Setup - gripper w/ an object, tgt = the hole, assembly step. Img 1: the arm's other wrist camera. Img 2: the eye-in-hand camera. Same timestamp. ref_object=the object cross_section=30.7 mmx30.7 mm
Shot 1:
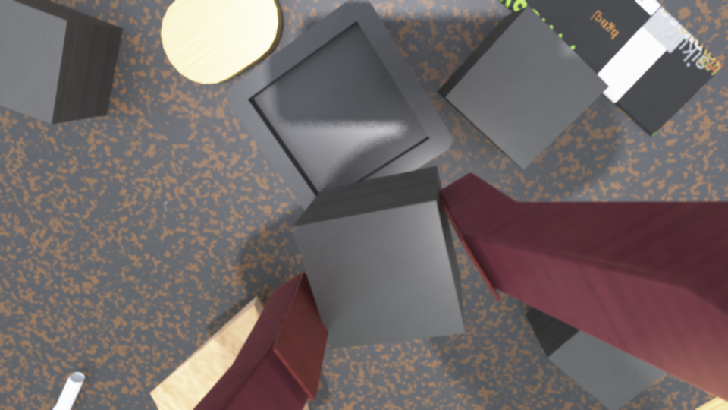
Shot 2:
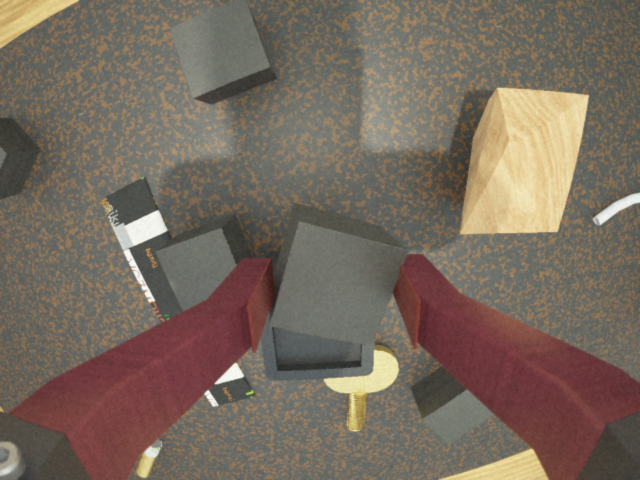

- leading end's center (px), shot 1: (391, 231)
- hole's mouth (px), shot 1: (338, 118)
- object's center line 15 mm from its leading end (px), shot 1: (385, 256)
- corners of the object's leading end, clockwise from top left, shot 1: (322, 189), (437, 165), (459, 273), (351, 290)
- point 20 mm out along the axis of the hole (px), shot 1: (326, 128)
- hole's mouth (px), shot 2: (317, 334)
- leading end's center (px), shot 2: (325, 257)
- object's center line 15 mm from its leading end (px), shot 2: (331, 273)
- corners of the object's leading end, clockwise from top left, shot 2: (294, 202), (381, 226), (353, 306), (270, 287)
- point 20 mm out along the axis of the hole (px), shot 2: (318, 364)
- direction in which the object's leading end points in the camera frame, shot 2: [-0.11, -0.26, 0.96]
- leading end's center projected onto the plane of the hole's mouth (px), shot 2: (324, 253)
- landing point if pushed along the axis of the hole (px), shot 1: (391, 226)
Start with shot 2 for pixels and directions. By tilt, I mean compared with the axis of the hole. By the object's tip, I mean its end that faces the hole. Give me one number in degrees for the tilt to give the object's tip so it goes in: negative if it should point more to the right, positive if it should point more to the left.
-5.3°
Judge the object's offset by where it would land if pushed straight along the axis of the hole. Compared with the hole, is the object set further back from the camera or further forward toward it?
Further forward
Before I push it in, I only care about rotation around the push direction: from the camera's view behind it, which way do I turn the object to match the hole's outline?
Counterclockwise
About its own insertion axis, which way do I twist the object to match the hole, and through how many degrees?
Counterclockwise, through 19.4 degrees.
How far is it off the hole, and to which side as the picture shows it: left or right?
5 mm to the right
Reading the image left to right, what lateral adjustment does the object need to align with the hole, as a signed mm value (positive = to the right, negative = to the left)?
-5 mm
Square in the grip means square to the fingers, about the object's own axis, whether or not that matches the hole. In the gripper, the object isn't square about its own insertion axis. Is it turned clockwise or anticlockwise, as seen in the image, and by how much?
clockwise, 18.7°
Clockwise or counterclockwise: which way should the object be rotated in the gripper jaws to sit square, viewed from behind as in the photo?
Counterclockwise
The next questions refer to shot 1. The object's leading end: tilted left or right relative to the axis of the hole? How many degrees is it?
4.6° right
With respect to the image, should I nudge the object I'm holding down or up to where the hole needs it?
up
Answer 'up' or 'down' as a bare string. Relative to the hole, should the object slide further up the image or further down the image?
up
